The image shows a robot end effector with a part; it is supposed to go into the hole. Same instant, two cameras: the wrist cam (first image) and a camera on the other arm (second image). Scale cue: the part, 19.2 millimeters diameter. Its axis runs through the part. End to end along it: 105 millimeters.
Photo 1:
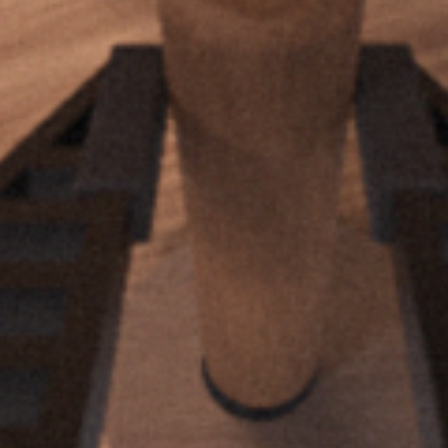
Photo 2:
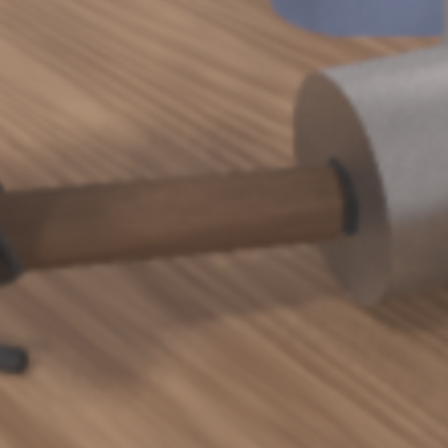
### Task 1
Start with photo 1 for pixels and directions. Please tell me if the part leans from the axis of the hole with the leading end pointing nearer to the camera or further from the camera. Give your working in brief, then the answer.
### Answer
If it were straight, the part would be seen about 24° from end-on
It's seen about 18° from end-on
Its rear end leans 24 - 18 = 6° nearer to the camera, so its leading end points further from the camera
=> Further

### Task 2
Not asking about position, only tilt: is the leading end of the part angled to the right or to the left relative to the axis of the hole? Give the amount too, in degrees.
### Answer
Left, 5°

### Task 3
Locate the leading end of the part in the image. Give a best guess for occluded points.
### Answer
(261, 351)

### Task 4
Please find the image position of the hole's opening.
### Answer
(260, 361)

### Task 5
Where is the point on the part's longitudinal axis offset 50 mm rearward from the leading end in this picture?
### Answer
(261, 223)

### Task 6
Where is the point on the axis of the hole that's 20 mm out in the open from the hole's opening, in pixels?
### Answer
(245, 308)

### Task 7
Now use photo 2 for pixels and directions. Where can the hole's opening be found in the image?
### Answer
(341, 197)

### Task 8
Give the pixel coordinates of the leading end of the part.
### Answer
(336, 201)

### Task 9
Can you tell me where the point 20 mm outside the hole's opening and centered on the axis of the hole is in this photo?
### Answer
(267, 215)

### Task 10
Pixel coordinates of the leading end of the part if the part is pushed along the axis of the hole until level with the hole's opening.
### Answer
(341, 200)

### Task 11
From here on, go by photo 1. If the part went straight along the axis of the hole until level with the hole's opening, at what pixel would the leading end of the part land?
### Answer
(262, 354)

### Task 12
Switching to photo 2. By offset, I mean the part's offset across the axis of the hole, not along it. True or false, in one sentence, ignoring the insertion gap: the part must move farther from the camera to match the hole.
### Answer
False, it must not move farther from the camera.
